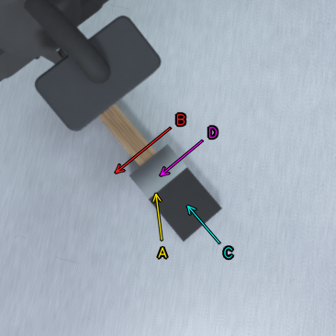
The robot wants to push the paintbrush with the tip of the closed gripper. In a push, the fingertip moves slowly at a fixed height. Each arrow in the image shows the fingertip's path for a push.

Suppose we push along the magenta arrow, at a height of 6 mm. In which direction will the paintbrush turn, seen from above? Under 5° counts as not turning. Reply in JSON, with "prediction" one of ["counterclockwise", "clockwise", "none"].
{"prediction": "clockwise"}
